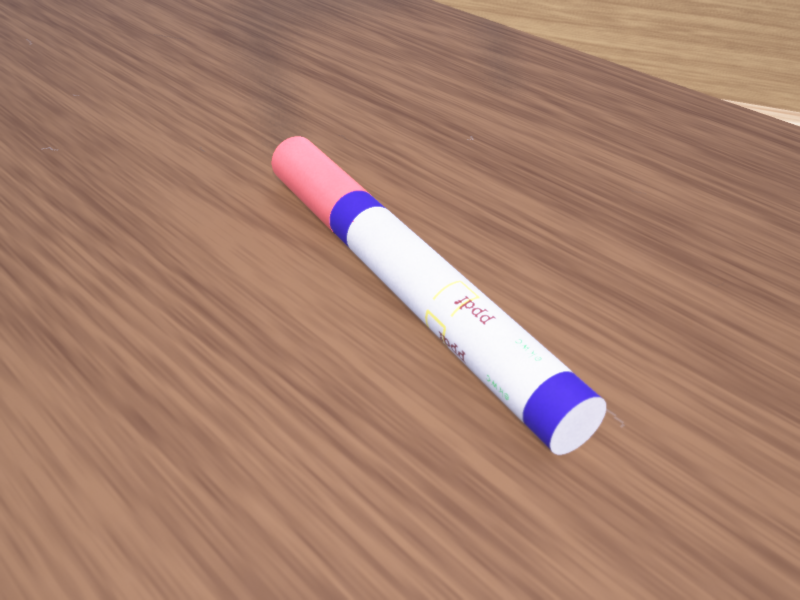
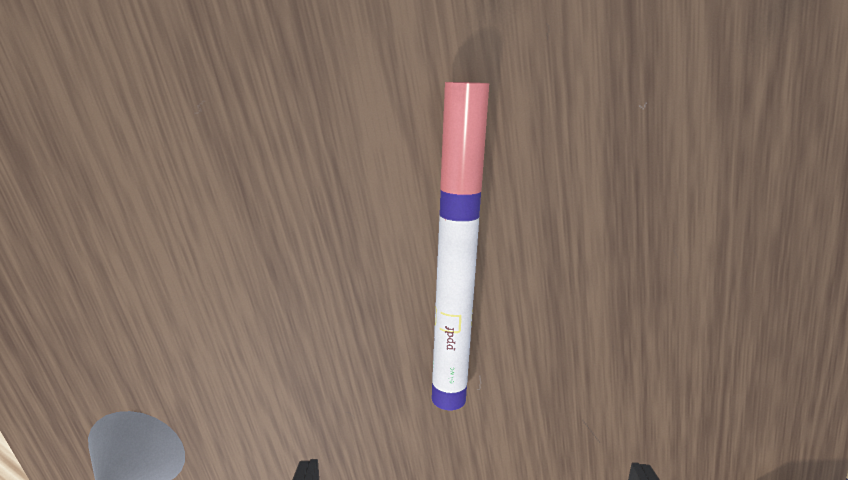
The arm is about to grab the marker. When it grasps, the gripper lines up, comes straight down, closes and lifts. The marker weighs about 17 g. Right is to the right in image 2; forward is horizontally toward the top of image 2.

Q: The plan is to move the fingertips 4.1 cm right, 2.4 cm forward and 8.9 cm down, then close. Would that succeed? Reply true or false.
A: false
